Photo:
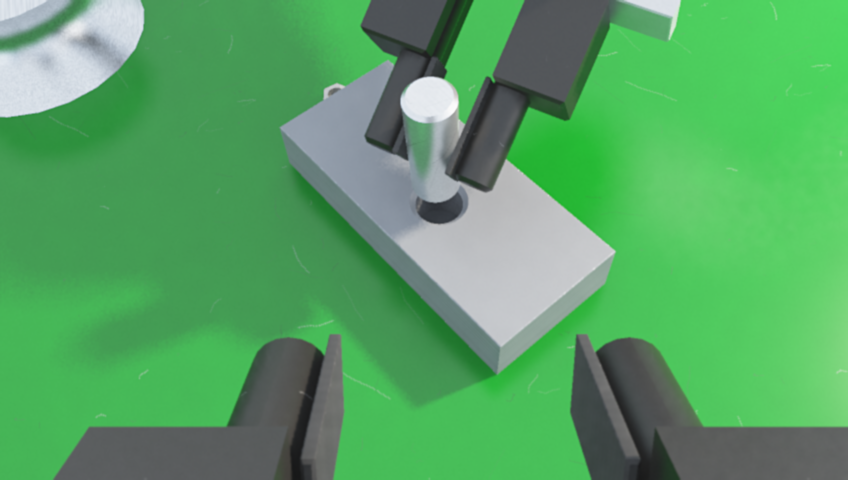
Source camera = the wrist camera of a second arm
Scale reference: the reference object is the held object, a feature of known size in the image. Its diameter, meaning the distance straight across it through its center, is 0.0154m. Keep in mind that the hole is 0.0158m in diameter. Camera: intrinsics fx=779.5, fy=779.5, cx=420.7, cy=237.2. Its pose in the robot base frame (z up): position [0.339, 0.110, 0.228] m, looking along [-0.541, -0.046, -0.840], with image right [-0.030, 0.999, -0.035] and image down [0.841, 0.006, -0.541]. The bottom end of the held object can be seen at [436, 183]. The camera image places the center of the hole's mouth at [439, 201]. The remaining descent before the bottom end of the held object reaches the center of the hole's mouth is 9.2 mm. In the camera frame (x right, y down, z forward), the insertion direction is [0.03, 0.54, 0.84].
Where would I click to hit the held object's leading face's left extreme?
[415, 184]
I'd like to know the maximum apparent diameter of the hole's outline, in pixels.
48 px
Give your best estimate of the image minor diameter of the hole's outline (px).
39 px
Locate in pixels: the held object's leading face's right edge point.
[456, 182]
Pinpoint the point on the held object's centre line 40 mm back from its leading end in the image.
[430, 106]
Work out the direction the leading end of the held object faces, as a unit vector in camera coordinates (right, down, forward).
[0.06, 0.46, 0.88]
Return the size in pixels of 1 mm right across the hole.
3.1
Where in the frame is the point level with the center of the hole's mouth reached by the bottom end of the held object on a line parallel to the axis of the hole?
[436, 200]
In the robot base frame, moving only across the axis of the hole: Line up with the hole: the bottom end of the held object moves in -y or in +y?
+y
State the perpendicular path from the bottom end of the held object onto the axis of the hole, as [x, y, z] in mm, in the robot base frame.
[0.4, 0.8, 0.0]
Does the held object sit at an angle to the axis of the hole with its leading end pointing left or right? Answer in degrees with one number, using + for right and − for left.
1
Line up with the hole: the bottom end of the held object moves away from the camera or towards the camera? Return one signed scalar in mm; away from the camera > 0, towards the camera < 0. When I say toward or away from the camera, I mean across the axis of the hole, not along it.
-0.4
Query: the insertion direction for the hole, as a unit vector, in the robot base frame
[0.00, 0.00, -1.00]
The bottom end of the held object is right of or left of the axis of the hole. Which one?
left
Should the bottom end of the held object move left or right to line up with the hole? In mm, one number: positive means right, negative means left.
0.8
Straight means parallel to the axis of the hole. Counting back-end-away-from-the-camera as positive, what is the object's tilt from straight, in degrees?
-5 degrees
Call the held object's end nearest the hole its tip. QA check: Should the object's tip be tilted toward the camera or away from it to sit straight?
The tip should be tilted 5° toward the camera.
